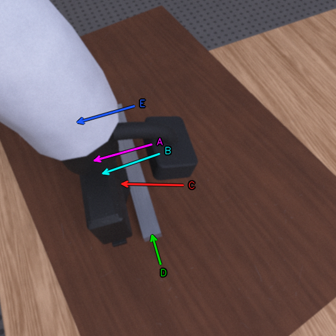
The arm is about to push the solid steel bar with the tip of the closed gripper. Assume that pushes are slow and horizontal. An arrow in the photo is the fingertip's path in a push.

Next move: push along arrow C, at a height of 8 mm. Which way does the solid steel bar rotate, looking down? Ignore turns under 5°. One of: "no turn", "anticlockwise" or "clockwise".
clockwise
